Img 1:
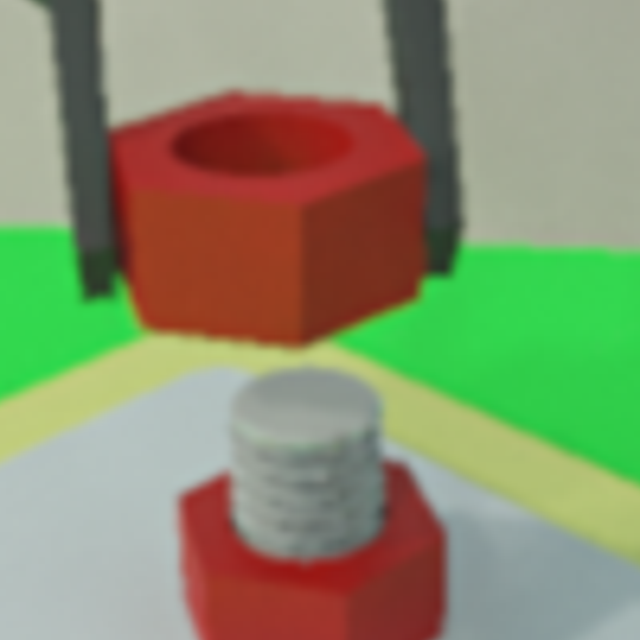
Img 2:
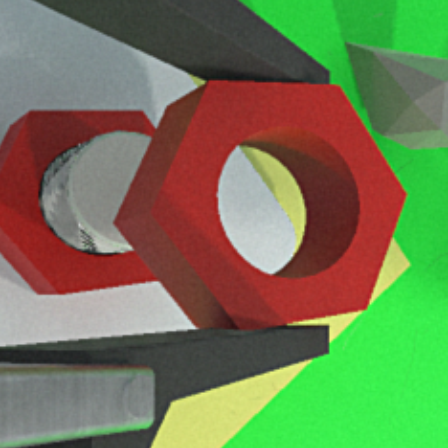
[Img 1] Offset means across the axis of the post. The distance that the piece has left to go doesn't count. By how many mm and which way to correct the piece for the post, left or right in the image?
5 mm right

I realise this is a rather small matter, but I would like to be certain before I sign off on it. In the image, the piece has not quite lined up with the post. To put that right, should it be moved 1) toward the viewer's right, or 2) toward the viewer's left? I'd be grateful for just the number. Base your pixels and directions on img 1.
1

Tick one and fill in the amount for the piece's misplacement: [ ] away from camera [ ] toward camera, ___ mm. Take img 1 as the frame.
Toward camera, 11 mm

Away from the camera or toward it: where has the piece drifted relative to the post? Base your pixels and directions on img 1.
Toward it

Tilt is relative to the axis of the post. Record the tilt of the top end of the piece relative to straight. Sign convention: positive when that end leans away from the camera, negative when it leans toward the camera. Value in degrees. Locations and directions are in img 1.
2°

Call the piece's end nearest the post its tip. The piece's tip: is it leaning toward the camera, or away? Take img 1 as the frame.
toward
